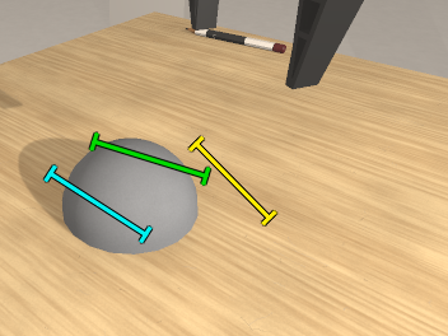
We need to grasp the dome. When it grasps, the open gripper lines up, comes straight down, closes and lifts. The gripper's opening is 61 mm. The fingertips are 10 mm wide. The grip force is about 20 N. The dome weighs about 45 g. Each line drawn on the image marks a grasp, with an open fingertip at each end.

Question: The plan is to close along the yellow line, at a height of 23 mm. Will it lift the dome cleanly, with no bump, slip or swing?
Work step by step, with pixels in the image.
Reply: Open fingertips: (196, 143) and (269, 217)
Way in: clear.
Between the pads: nothing. They close 10 mm to the side of it.
Answer: No.
